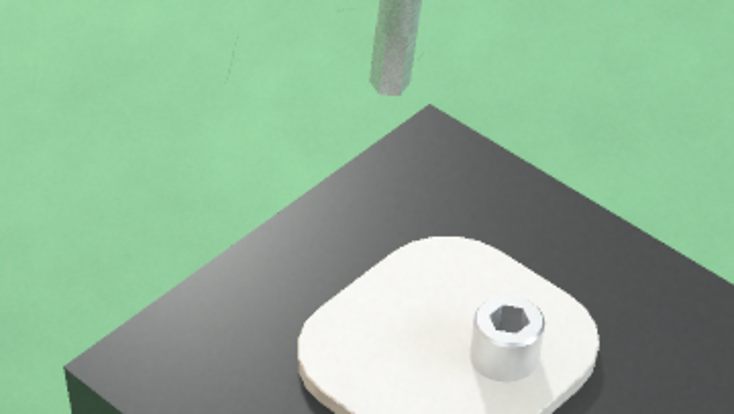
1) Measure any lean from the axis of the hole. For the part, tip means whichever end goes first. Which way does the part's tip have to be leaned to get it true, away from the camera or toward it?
Toward

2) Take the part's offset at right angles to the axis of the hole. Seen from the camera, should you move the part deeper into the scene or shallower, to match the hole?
Shallower

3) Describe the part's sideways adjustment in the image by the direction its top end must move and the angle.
Left, 4°

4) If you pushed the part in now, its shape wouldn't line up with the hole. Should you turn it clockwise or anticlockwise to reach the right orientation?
Turn it clockwise.

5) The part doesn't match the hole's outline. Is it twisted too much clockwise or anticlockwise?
anticlockwise

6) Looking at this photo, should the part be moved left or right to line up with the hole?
It should be moved right.

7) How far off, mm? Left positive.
18.1 mm

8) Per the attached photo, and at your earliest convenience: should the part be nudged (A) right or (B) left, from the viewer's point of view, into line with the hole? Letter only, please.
A
